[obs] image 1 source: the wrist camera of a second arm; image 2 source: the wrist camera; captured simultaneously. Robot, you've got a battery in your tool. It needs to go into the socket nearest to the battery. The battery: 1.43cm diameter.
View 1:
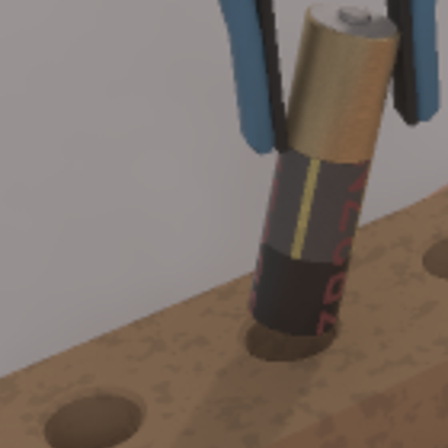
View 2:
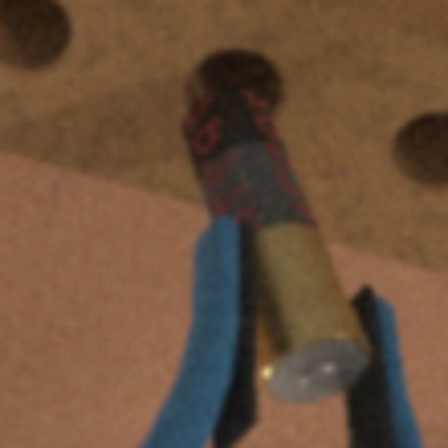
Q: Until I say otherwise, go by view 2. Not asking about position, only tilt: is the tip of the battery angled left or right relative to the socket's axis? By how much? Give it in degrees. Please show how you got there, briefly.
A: Tip at [225, 122]
50 mm back along its center line: [318, 373]
If it were straight, that would be at [211, 338]
The difference has a component of 111.5 px right
At about 8.06 px/mm, that's 111.5 / 8.06 = 13.8 mm
Its back end leans asin(13.8 / 50) = 16° that way, so its tip points left
Final answer: left, 16 degrees
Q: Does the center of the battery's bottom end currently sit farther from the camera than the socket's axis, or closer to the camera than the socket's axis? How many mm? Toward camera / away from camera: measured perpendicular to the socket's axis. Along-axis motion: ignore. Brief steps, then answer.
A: View 2: tip at [225, 122], socket at [235, 92]
View 1: tip at [292, 315], socket at [289, 331]
Let g be the gap along the axis, d the offset away from view 2's camera, and s the offset to the right in view 2
s ≈ -1.3 mm
In view 2 it looks 4.8 mm out along the axis: 0.5 g + 0.87 d + 0.01 s = 4.8
In view 1 it looks 2.5 mm out along the axis: 0.82 g - 0.43 d + 0.37 s = 2.5
Solving: g = 5.0 mm, d = 2.6 mm
Final answer: farther, 2.6 mm
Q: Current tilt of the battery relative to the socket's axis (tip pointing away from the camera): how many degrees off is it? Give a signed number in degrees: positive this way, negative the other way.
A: -9
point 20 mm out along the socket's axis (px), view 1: [273, 226]
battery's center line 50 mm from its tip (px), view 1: [353, 19]
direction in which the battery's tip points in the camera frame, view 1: [-0.23, 0.87, 0.43]
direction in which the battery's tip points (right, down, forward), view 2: [-0.24, -0.68, 0.69]
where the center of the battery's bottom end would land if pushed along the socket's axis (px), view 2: [226, 106]
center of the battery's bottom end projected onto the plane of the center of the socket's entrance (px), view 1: [295, 340]
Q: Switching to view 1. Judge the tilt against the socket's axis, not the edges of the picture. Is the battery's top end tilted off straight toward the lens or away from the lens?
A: Away from the lens, 4 degrees.
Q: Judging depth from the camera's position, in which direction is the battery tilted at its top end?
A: Away from the camera's position
